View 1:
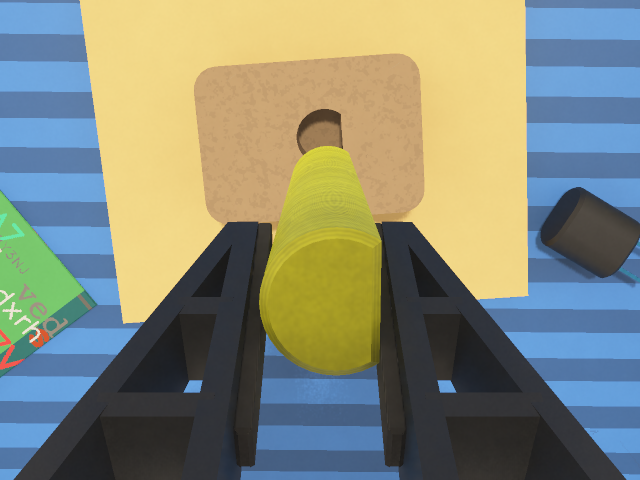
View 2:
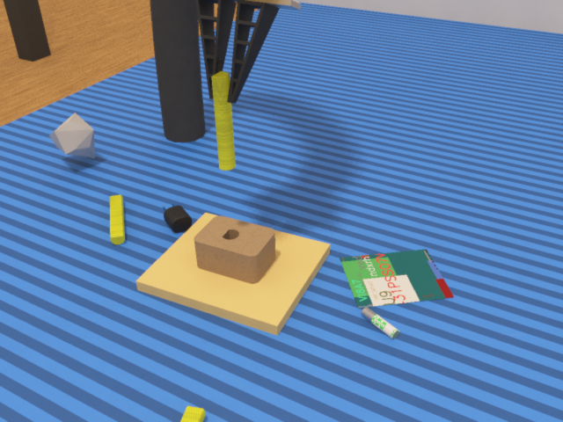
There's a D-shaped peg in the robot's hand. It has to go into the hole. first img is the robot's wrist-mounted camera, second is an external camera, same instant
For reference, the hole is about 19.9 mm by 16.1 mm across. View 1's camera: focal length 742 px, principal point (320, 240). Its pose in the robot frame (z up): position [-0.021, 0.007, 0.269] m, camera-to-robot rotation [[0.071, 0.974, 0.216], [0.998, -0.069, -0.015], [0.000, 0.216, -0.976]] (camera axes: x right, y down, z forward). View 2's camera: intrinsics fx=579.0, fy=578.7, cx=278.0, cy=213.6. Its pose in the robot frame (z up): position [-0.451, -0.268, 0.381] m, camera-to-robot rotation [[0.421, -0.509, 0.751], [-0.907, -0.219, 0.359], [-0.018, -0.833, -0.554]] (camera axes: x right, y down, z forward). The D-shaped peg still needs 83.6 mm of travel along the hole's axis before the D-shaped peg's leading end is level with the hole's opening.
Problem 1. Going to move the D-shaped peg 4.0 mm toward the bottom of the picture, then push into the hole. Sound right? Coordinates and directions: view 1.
No. That move goes the wrong way. Turn the D-shaped peg 4.0° counterclockwise, as seen from its tail end. Shift the D-shaped peg 4.0 mm toward the top of the picture. Then slide it straight in.
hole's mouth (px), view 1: (324, 137)
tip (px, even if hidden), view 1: (327, 181)
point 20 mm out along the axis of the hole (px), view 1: (325, 142)
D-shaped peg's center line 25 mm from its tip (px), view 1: (328, 198)
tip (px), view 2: (227, 167)
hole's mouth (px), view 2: (230, 234)
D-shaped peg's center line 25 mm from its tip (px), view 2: (225, 145)
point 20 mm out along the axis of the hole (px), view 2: (229, 219)
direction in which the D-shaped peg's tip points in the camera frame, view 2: [0.02, 0.83, 0.55]
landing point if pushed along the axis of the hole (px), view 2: (232, 232)
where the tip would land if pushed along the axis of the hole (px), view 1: (325, 148)

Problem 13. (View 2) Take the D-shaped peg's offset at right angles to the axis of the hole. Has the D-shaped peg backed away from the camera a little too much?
Yes

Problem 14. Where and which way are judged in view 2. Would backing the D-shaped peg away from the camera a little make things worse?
Yes
